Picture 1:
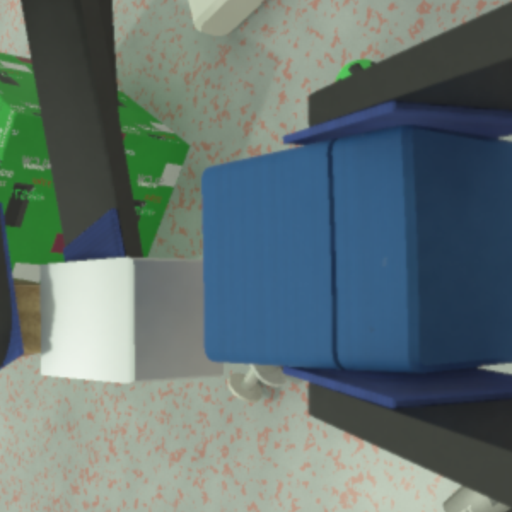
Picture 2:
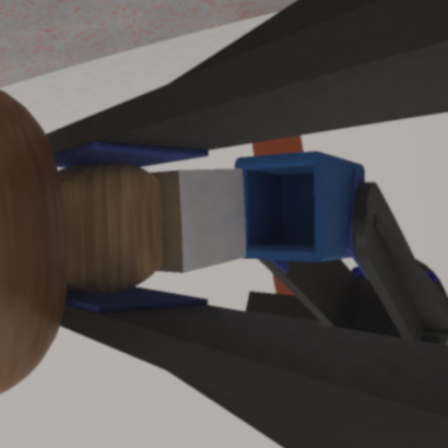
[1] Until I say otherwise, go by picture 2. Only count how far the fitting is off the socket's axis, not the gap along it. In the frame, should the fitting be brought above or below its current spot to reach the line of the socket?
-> Above
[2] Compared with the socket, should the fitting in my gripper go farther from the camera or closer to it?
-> It should go closer to the camera.
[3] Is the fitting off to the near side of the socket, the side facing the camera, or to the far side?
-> far
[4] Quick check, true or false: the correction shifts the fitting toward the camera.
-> True
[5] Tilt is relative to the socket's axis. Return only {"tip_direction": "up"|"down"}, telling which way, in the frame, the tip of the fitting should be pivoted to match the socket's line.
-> {"tip_direction": "down"}
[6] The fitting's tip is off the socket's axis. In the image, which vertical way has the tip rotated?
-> Up
